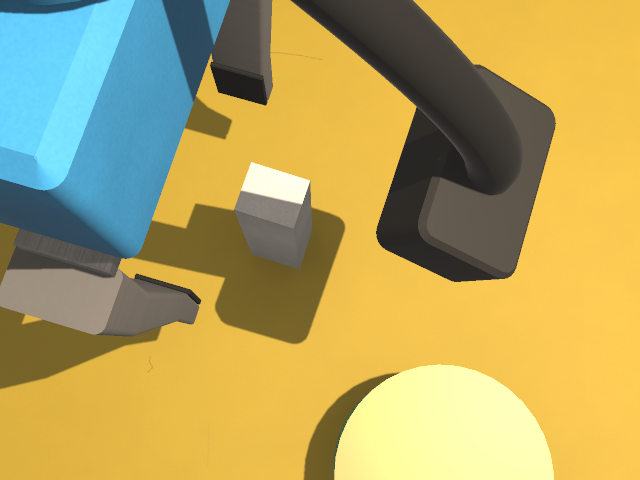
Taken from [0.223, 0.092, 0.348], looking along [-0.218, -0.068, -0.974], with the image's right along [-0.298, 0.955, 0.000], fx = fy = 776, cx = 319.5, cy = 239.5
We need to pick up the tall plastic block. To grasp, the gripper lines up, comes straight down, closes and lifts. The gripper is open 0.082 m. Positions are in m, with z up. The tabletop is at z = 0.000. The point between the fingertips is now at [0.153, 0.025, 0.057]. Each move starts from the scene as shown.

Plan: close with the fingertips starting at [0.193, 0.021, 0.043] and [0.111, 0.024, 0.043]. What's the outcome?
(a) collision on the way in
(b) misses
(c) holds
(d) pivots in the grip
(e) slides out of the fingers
b

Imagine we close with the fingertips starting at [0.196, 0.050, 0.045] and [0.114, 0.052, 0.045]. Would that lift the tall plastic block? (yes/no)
yes

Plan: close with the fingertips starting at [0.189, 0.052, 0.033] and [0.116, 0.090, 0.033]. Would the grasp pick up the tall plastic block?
No.

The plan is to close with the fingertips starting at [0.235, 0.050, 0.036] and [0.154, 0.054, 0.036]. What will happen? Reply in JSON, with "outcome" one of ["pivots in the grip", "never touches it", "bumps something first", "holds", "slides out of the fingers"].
{"outcome": "bumps something first"}

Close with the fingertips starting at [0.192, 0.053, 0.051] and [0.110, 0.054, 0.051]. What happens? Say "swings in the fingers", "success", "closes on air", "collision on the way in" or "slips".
success

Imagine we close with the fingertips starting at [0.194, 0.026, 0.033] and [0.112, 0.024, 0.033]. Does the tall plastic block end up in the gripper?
No.
